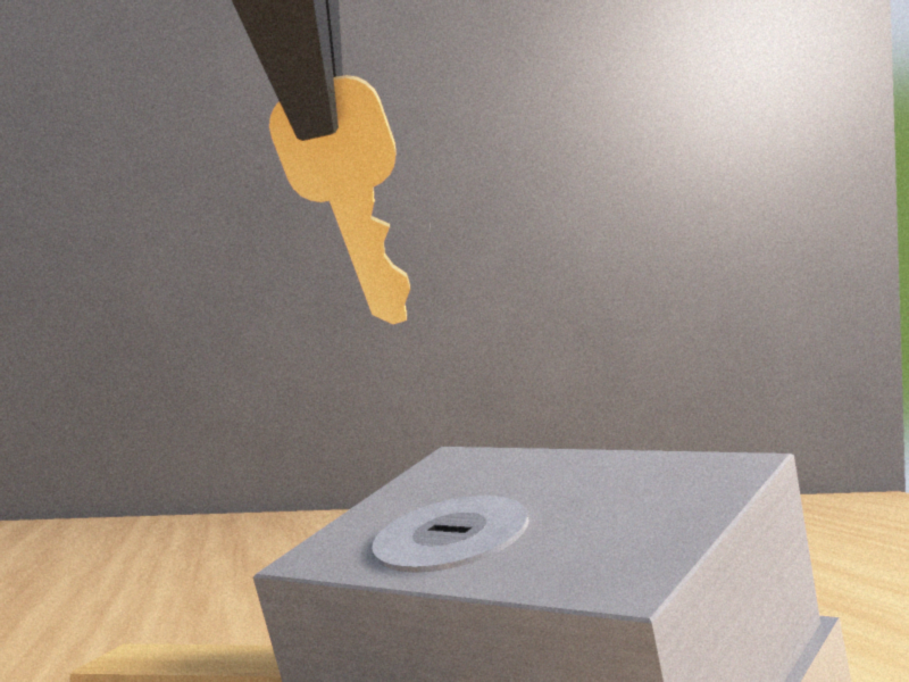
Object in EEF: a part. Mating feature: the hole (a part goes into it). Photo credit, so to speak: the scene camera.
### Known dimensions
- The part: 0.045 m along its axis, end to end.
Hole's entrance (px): [449, 529]
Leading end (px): [399, 320]
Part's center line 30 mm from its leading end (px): [344, 168]
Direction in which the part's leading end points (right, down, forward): [0.31, 0.88, 0.36]
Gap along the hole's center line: 42 mm
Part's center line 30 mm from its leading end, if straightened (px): [361, 160]
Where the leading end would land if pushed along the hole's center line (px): [449, 527]

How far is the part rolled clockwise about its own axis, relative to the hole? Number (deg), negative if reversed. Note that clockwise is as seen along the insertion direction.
-33

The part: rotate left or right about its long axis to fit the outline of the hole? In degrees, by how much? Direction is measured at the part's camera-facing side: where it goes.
Left, 33°

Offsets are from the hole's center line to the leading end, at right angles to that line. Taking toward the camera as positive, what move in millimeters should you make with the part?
1 mm

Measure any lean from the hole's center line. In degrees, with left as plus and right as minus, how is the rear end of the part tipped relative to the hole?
+6°

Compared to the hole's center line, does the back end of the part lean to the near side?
Yes
